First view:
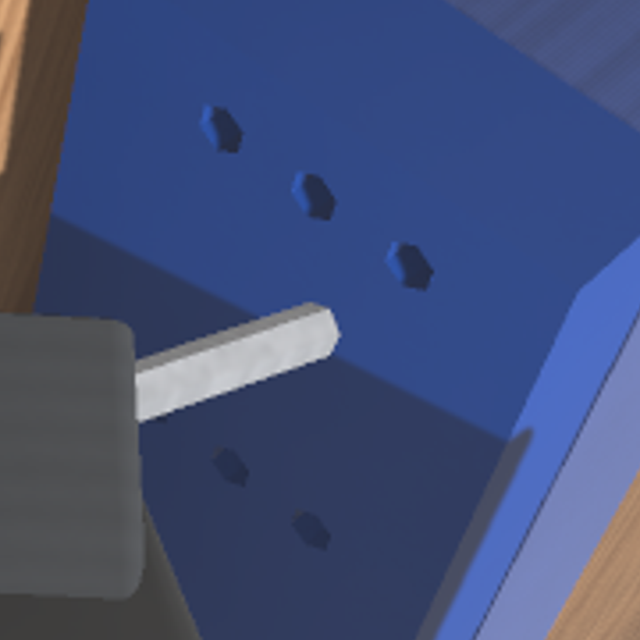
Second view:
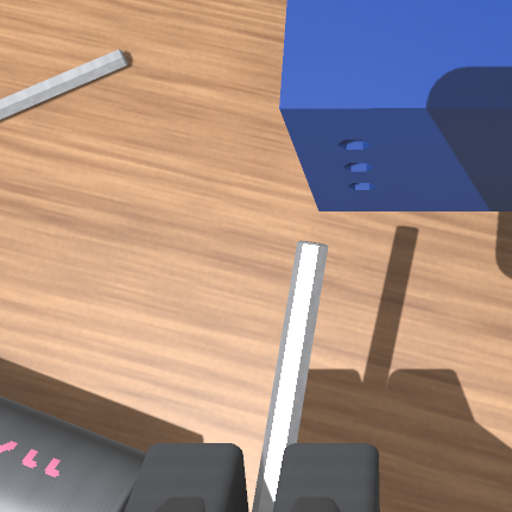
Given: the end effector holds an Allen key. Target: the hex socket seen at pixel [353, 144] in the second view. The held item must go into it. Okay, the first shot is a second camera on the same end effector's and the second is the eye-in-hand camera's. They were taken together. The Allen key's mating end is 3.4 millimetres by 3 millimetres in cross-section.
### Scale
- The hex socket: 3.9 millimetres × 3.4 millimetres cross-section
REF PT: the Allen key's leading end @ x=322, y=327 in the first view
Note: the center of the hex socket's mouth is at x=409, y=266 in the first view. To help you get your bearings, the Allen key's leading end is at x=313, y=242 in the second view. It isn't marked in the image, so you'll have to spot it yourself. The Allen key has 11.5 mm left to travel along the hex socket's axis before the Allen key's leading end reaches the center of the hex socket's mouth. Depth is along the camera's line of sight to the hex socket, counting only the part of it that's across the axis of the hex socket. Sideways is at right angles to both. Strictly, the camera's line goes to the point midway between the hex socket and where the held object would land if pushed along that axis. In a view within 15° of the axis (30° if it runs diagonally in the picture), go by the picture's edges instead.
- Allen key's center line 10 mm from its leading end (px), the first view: x=193, y=372
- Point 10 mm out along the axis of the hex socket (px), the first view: x=312, y=347
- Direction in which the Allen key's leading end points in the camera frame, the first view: [0.82, -0.31, 0.47]
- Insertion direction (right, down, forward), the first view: [0.69, -0.56, 0.45]
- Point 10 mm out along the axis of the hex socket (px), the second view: x=351, y=230
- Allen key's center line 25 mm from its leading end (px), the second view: x=272, y=489
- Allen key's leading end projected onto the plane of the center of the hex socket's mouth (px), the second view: x=318, y=142
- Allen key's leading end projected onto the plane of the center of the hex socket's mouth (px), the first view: x=437, y=232

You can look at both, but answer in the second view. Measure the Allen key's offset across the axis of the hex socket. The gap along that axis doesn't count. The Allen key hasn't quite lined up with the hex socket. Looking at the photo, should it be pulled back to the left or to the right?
It should be pulled back to the right.

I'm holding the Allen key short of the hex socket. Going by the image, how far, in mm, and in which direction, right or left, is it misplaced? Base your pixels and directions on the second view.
4 mm, left

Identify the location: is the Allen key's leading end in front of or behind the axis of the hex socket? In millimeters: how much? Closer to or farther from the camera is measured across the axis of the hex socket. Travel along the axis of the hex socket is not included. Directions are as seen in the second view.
In front, 1 mm

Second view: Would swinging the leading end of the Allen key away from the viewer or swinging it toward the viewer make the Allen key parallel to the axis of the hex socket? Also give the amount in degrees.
Away, 15°

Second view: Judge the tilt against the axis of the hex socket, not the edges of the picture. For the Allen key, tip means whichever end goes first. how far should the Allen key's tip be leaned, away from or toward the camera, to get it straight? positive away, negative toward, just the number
+15°

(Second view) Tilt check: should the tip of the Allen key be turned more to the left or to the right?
left

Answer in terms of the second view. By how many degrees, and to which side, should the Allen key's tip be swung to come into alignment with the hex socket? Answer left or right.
7 degrees, left
